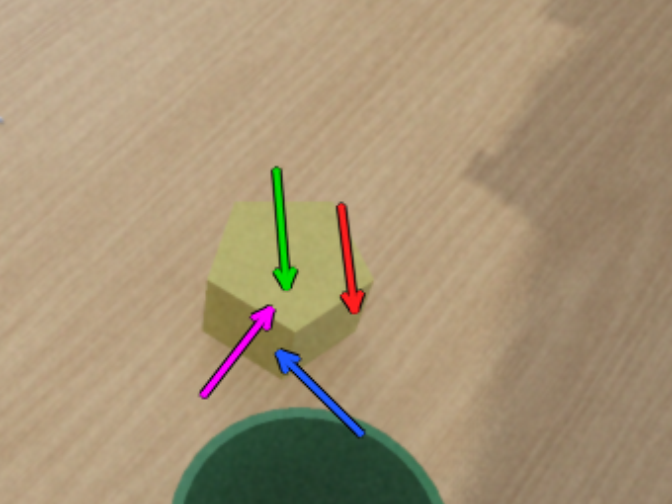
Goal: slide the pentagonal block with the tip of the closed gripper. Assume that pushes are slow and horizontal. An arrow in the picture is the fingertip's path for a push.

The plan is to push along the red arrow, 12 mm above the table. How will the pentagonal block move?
It slides, and turns clockwise by about 45° (seen from above).

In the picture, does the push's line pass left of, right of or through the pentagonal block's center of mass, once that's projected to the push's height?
Right of it

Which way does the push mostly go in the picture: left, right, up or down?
down
